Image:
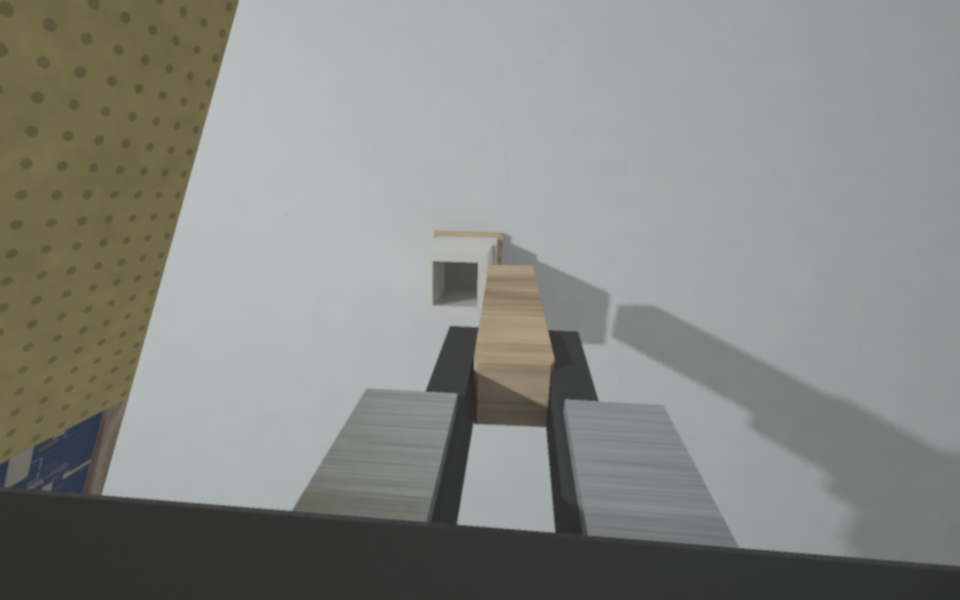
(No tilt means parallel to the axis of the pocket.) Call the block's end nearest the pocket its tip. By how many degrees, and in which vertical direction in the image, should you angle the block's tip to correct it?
5.4° down
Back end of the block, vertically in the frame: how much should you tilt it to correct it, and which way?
5.4°, up
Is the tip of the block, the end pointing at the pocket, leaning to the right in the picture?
No
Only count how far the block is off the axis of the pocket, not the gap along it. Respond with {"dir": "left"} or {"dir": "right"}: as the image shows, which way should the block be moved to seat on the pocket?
{"dir": "left"}
